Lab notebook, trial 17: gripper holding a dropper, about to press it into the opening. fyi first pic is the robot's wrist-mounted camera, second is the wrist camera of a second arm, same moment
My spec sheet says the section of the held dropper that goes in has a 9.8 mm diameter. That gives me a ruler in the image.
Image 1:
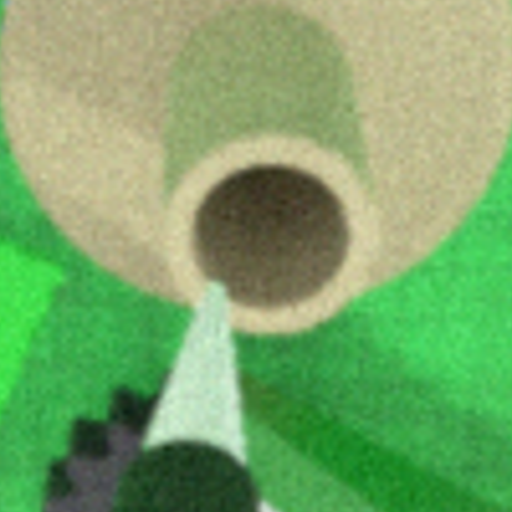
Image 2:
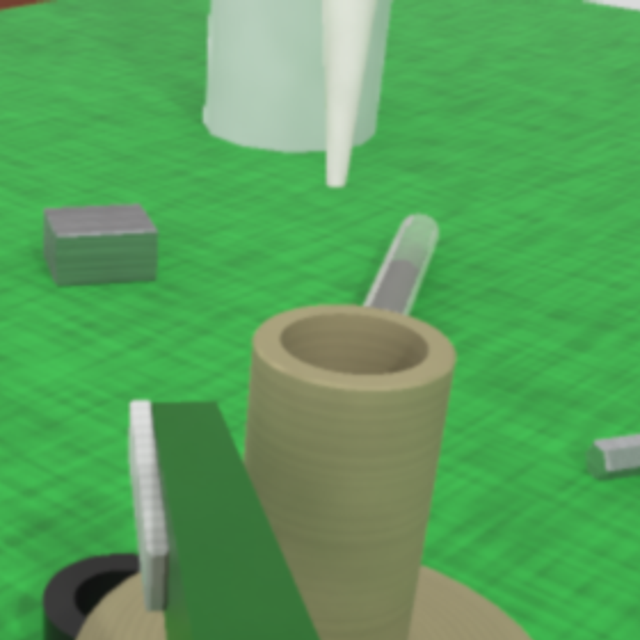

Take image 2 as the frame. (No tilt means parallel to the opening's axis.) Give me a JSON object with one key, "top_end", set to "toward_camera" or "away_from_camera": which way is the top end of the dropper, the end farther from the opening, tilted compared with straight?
{"top_end": "away_from_camera"}
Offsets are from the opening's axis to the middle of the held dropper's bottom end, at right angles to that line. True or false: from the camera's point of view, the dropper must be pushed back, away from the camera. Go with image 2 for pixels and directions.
False
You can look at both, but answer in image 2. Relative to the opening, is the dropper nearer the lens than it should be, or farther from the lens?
Farther
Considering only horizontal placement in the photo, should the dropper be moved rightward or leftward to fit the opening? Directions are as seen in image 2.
It should be moved rightward.
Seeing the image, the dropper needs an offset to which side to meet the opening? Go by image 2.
The right
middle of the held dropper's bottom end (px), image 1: (215, 291)
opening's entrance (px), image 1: (270, 237)
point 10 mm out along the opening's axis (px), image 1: (272, 278)
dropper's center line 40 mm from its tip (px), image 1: (189, 491)
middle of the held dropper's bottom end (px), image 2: (336, 184)
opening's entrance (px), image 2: (354, 342)
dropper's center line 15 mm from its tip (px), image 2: (346, 40)
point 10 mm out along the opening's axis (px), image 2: (364, 258)
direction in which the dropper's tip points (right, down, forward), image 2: [0.01, 0.87, 0.50]
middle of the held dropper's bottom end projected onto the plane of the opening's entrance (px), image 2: (320, 323)
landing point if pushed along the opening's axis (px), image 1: (214, 222)
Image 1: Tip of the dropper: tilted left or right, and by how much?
Right by 3°
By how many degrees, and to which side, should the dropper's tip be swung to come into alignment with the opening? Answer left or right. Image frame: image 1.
3 degrees, left
